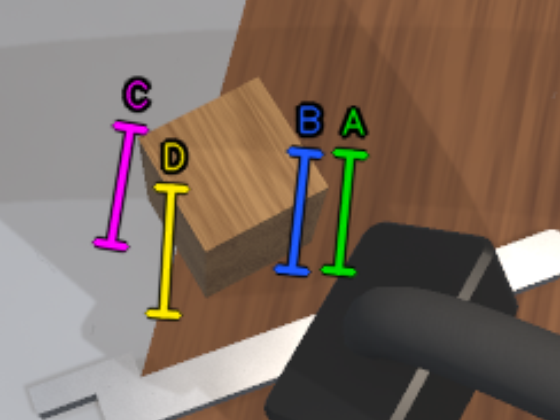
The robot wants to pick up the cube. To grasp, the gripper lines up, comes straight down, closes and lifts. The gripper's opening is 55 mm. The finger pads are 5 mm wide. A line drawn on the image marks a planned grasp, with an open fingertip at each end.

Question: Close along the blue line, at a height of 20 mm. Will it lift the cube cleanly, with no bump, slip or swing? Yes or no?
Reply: No
